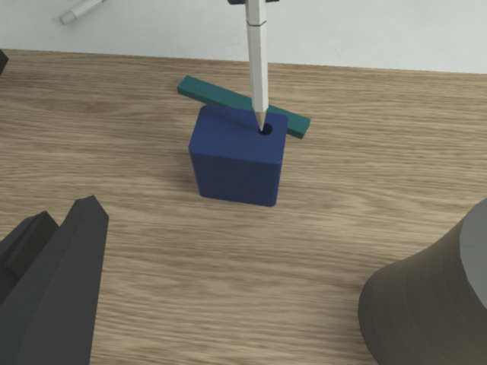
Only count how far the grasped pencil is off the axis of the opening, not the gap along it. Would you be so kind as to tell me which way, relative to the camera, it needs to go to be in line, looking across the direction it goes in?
Away from the camera
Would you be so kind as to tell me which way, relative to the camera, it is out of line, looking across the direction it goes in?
Toward the camera
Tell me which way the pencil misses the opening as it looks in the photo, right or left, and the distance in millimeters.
Left, 2.1 millimeters
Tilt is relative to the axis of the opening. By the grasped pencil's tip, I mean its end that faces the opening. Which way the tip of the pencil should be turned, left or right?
It should be turned to the left.
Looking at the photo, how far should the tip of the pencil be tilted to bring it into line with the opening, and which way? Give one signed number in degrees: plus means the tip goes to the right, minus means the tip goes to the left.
-4°
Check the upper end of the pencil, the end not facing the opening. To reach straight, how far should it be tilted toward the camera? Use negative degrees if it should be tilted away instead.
4°
